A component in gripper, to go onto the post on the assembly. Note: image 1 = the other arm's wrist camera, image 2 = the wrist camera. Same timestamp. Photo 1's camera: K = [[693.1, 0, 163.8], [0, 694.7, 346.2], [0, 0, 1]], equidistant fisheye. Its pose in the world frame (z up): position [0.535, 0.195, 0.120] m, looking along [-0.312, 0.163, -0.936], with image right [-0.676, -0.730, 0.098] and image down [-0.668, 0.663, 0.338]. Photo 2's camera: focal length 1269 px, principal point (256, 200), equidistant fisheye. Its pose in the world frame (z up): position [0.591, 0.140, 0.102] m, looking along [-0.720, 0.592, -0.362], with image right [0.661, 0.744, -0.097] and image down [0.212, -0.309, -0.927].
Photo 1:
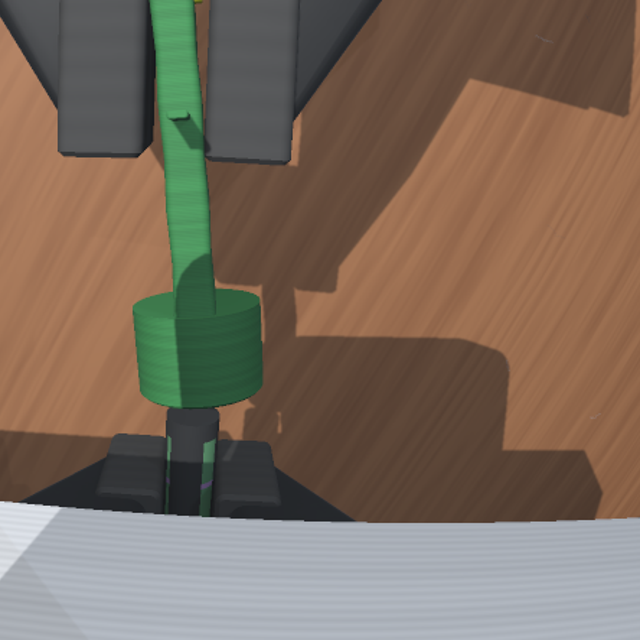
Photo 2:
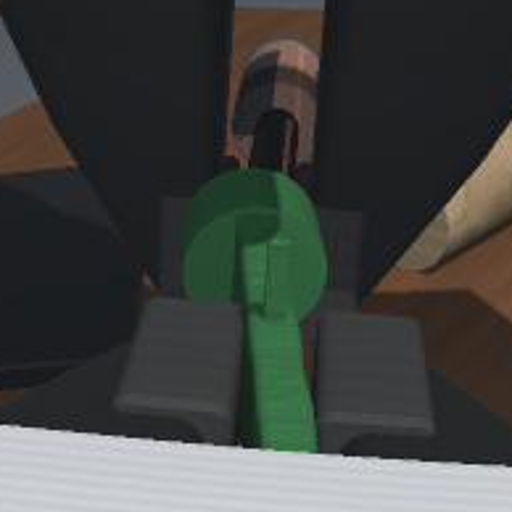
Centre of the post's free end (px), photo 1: (193, 413)
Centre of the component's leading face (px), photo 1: (201, 386)
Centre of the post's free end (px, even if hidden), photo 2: (255, 292)
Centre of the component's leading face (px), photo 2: (249, 228)
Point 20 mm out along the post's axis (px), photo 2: (242, 386)
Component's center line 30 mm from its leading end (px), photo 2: (272, 416)
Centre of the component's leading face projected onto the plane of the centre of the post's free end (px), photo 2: (254, 199)
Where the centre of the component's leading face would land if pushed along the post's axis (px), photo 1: (197, 457)

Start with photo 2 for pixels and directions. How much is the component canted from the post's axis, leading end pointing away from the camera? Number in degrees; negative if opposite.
-4

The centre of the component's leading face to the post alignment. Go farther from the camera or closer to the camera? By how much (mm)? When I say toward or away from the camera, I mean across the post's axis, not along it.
Farther, 10 mm

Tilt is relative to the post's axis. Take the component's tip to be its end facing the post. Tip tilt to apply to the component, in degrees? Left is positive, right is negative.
-7°

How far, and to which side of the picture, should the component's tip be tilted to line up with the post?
7° to the right

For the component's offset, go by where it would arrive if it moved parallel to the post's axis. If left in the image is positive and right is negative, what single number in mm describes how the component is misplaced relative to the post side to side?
+1 mm

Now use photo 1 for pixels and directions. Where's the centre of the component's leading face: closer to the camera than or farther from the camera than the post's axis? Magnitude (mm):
Closer, 10 mm

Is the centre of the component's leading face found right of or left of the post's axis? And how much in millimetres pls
Right, 1 mm
